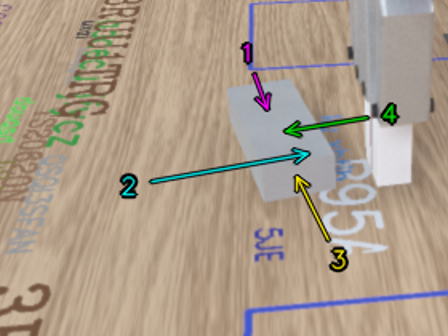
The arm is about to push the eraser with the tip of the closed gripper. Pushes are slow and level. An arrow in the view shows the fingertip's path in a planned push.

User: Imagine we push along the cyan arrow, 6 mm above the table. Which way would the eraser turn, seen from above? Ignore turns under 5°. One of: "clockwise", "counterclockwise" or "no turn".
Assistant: counterclockwise
